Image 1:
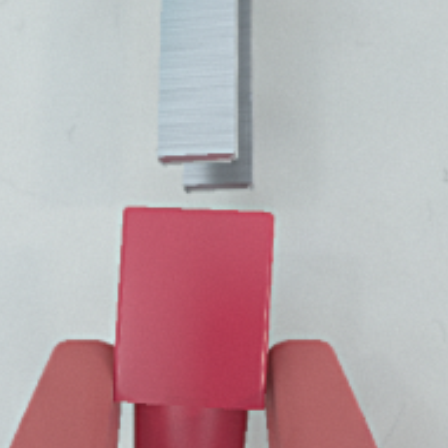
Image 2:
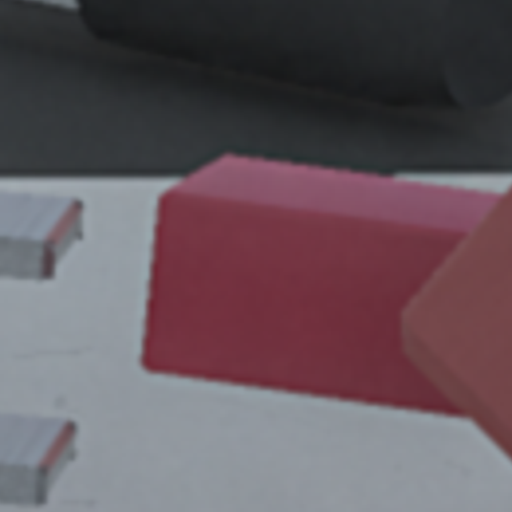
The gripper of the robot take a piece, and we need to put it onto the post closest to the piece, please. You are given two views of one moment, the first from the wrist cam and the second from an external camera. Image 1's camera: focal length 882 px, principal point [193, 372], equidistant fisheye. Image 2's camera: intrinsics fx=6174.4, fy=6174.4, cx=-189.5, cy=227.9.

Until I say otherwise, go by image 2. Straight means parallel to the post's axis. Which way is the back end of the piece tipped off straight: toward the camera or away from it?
The back end is tipped toward the camera.

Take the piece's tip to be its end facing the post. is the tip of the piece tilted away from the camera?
yes

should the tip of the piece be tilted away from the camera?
no

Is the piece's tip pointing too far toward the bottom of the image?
No
